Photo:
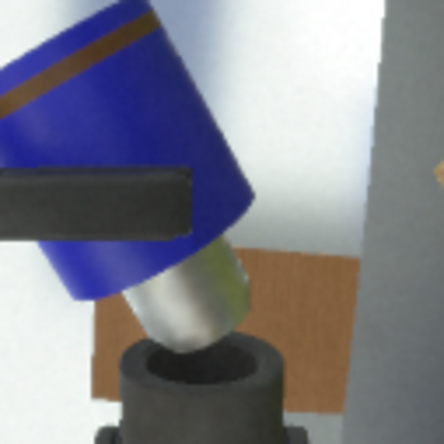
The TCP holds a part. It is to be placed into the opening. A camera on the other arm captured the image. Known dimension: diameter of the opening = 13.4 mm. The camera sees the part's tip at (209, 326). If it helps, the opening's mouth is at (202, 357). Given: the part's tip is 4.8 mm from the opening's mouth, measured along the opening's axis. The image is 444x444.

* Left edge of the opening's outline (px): (145, 357)
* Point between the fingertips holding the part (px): (193, 175)
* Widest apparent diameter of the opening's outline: 113 px
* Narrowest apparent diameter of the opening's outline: 45 px
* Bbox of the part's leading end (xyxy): [171, 301, 249, 352]
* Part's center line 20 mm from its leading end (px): (121, 174)
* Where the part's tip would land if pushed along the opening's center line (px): (209, 364)
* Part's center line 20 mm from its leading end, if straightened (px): (211, 151)

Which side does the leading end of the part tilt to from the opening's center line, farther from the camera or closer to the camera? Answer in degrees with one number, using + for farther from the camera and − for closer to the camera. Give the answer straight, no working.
1

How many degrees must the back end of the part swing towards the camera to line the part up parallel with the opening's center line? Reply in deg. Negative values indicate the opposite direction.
-1

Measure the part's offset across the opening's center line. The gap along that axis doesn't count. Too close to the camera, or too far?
Too close.

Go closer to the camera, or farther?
Farther.

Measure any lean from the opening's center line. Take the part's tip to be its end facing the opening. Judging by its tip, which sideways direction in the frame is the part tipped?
Right

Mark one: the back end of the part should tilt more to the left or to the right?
right
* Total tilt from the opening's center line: 28 degrees
